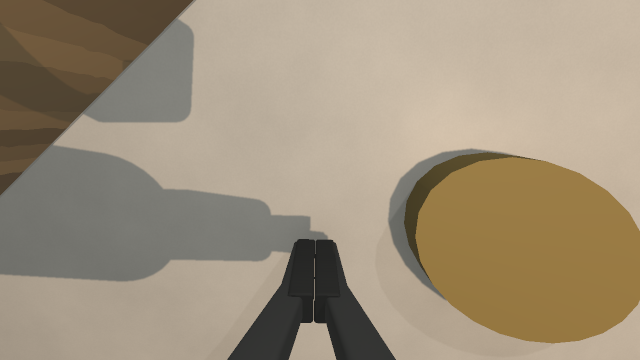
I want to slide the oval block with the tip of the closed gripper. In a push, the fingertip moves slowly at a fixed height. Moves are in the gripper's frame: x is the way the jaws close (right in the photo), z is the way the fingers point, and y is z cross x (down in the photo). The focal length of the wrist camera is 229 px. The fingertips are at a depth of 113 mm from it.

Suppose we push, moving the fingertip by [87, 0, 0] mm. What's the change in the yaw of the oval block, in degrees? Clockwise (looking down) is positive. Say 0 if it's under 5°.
0

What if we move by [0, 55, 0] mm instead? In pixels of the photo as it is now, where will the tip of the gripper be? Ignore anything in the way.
[313, 337]
